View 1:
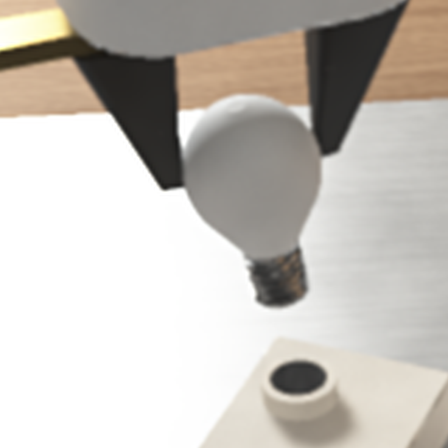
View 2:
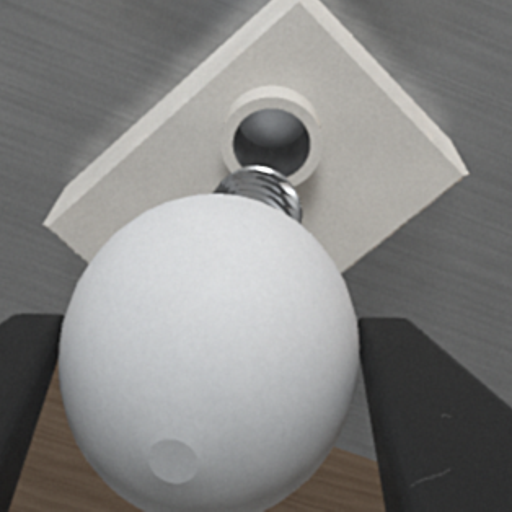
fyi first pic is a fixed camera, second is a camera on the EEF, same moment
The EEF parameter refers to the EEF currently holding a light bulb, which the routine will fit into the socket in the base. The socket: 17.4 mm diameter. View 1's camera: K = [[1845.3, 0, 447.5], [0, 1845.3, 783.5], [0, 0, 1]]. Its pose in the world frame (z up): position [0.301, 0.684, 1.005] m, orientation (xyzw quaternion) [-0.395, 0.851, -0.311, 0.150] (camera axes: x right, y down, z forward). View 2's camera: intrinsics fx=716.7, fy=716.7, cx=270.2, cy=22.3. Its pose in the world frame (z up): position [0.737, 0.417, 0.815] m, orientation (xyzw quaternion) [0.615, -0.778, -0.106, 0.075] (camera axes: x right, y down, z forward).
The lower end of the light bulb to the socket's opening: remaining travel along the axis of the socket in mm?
29.5 mm

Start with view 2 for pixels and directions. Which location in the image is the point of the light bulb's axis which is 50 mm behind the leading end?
(190, 407)

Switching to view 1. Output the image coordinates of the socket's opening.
(298, 377)

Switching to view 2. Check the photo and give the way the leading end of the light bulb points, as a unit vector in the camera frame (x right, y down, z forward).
[0.13, -0.21, 0.97]

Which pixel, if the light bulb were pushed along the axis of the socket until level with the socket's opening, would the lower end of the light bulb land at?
(261, 139)

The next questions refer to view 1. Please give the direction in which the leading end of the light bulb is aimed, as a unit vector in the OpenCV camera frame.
[0.14, 0.64, 0.76]

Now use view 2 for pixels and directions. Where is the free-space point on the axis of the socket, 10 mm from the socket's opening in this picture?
(271, 165)

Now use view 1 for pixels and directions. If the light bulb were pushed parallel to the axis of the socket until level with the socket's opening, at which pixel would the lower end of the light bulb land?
(289, 377)

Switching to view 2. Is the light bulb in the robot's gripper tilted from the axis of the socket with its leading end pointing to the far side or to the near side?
far side

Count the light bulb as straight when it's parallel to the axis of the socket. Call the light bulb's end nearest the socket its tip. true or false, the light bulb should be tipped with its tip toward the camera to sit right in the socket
true

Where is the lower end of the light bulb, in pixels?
(257, 207)

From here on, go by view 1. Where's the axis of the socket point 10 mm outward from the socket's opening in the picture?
(296, 349)

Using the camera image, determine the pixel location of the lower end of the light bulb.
(281, 292)

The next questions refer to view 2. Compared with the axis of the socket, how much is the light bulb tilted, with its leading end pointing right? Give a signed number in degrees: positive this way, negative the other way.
7

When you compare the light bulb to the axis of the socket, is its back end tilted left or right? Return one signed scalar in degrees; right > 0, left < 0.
-7

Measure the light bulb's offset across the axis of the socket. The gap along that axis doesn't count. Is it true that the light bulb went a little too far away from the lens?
No

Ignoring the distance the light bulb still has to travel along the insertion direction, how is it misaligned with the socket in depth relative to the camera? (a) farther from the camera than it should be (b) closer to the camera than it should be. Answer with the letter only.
b

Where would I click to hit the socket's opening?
(271, 144)
